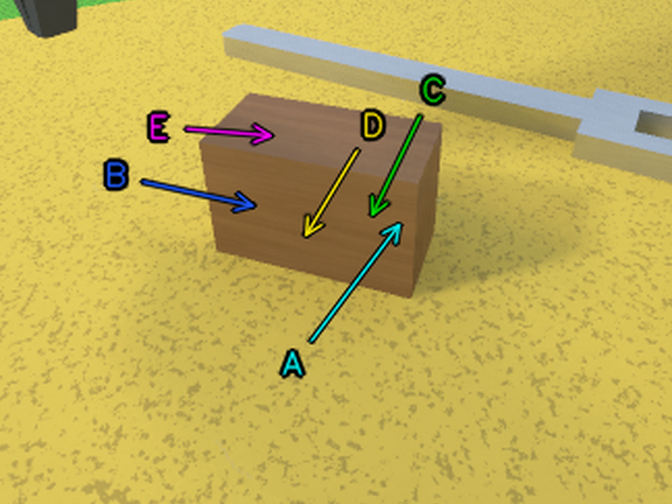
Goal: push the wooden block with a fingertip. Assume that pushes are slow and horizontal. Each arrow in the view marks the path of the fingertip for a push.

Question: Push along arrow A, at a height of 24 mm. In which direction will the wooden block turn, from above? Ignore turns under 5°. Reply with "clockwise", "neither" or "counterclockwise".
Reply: counterclockwise

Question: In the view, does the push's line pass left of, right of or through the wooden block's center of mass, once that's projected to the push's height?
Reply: Right of it

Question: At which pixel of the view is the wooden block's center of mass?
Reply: (325, 189)

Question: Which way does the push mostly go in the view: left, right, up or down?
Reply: up

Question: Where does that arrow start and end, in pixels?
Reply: From (311, 340) to (399, 225)
